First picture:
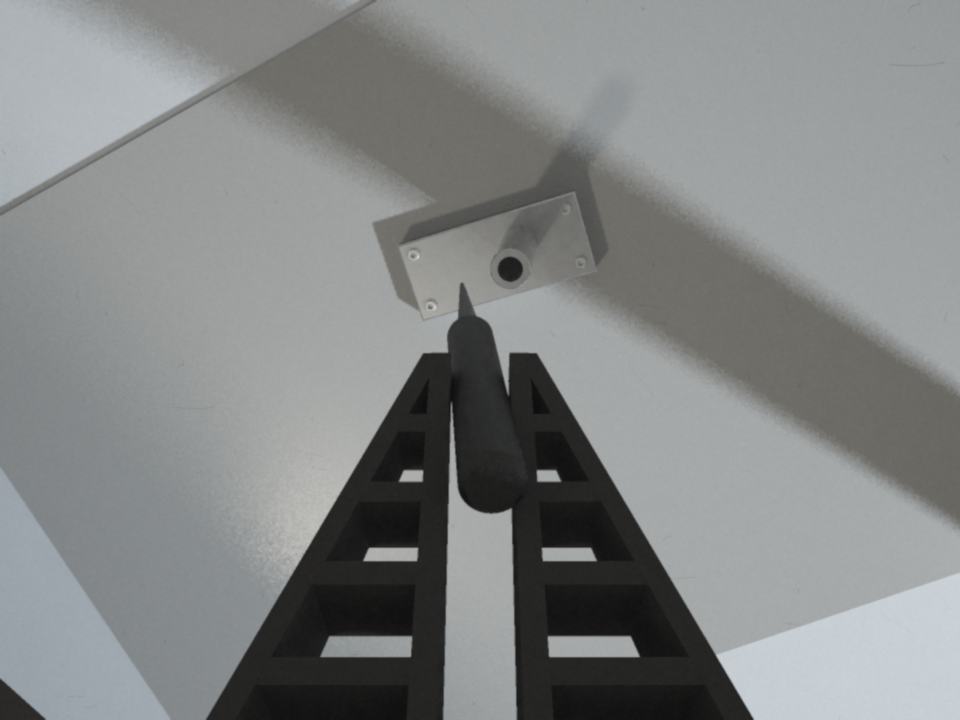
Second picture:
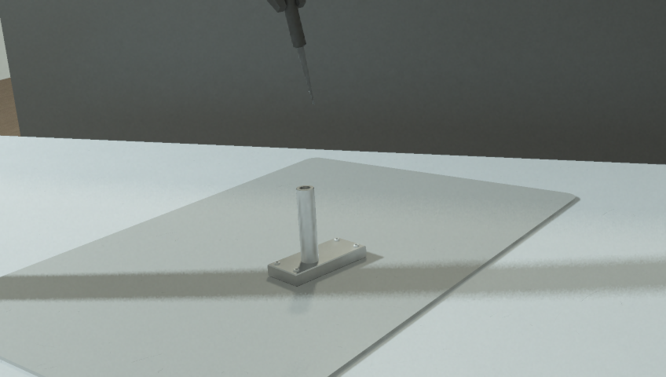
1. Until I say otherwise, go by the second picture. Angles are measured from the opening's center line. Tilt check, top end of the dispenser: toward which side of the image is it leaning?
Left
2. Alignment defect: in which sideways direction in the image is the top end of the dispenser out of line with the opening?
Left
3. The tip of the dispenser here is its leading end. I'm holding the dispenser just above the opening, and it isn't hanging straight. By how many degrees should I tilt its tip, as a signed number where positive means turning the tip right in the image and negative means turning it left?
-10°
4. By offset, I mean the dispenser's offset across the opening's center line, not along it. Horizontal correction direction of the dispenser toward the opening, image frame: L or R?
L
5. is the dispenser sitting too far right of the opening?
yes
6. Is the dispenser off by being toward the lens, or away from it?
Toward the lens, 3.7 mm.
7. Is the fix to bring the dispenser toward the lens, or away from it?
Away from the lens, 3.7 mm.
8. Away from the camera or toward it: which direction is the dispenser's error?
Toward the camera.
